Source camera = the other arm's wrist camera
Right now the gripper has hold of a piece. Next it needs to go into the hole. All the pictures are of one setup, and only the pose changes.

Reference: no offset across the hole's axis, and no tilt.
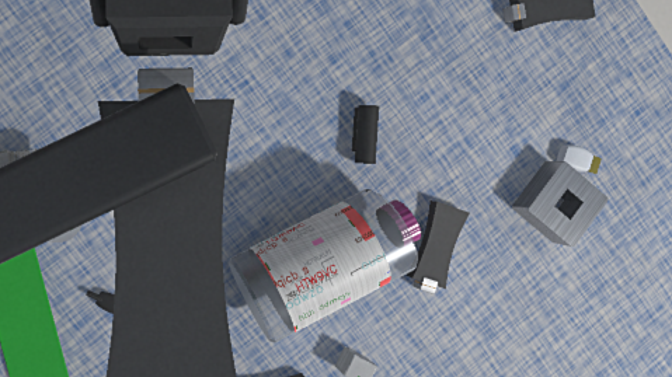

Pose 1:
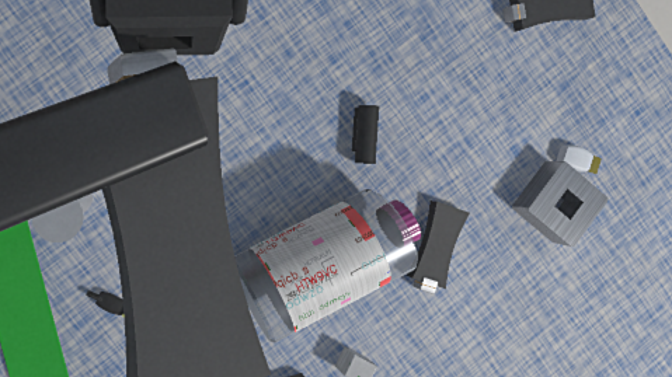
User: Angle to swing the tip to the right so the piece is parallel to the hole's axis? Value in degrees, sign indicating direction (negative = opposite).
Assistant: 9.2

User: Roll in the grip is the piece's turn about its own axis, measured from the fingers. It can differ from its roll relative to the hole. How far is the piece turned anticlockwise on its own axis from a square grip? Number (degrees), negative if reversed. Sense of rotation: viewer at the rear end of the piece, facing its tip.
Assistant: -0.3

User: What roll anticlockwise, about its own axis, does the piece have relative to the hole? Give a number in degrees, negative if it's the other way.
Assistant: -19.2

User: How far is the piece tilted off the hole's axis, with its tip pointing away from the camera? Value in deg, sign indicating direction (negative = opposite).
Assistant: -1.0

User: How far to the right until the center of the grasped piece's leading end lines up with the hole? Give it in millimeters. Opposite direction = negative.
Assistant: 4.8

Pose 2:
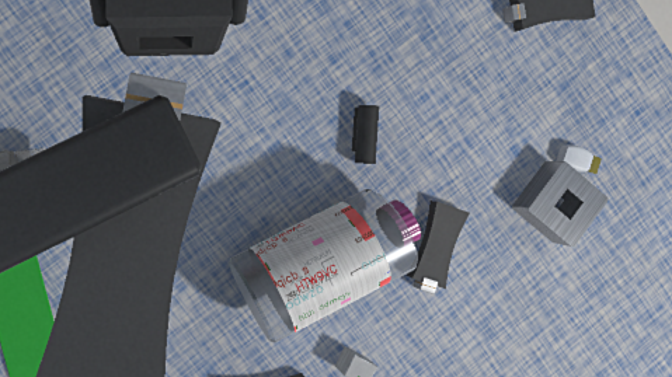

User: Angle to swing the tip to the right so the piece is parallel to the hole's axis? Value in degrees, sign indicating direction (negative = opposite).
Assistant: -11.8

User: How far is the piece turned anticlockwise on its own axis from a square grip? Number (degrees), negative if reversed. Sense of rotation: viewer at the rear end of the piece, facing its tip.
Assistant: -1.1

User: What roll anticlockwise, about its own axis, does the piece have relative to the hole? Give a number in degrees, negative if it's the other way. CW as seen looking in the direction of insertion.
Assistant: -4.1

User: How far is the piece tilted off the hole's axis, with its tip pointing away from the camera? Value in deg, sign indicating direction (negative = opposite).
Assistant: -9.2

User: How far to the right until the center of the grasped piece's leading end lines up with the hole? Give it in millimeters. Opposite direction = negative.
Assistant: 1.5
